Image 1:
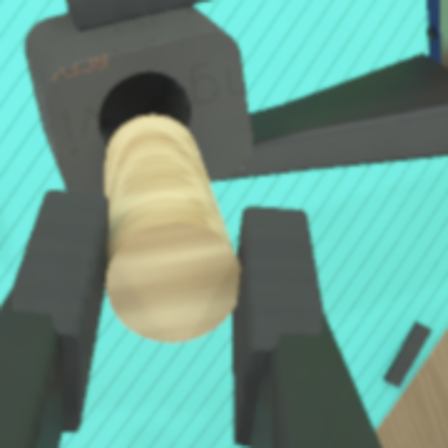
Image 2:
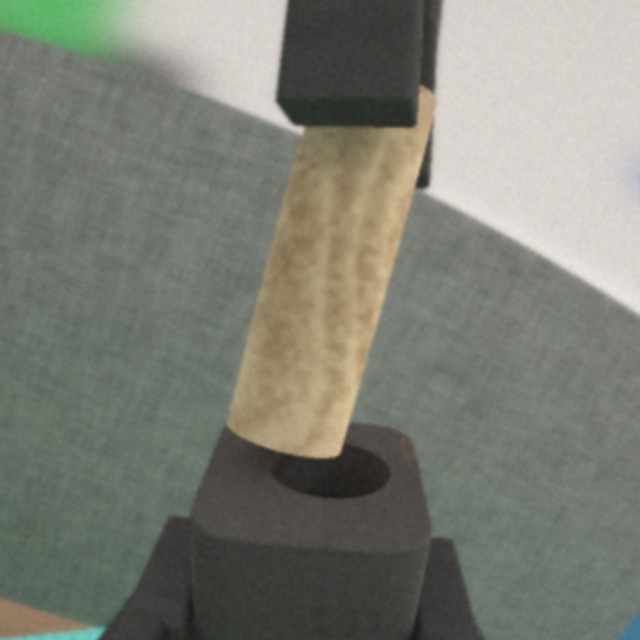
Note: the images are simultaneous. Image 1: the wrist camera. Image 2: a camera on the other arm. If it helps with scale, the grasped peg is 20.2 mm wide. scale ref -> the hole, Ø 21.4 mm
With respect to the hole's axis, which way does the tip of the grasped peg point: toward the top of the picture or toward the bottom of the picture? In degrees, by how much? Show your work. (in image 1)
Tip at [152, 160]
50 mm back along its center line: [168, 252]
If it were straight, that would be at [232, 284]
The difference has a component of 37.6 px toward the top of the picture
At about 5.01 px/mm, that's 37.6 / 5.01 = 7.5 mm
Its tail end leans asin(7.5 / 50) = 9° that way, so its tip points toward the bottom of the picture
=> 9° down
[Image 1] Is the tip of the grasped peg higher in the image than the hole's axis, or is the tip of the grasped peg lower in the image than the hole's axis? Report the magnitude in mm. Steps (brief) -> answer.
Tip at [152, 160], hole at [145, 117]
Gap along the axis ≈ 4.9 mm
Pushed straight in, it lands at [146, 151]
Its miss has a component of 34.5 px toward the bottom of the picture
Scale that way ≈ 4.1 px/mm
Offset = 34.5 / 4.1 = 8.4 mm
=> 8.4 mm lower
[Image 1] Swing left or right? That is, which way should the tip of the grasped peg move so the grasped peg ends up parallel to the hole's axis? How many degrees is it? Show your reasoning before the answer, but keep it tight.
Tip at [152, 160]
50 mm back along its center line: [168, 252]
If it were straight, that would be at [232, 284]
The difference has a component of 62.1 px left
At about 5.82 px/mm, that's 62.1 / 5.82 = 10.7 mm
Its tail end leans asin(10.7 / 50) = 12° that way, so its tip points right
=> 12° left
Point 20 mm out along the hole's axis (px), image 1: [171, 154]
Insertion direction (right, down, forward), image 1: [-0.29, -0.36, 0.89]
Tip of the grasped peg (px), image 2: [284, 435]
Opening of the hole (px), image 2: [329, 467]
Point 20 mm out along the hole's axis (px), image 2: [339, 358]
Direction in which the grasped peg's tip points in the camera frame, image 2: [-0.26, 0.93, 0.26]
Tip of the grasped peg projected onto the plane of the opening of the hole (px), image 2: [282, 460]
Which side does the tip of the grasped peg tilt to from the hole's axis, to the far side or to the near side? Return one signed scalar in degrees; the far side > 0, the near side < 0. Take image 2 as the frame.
-11
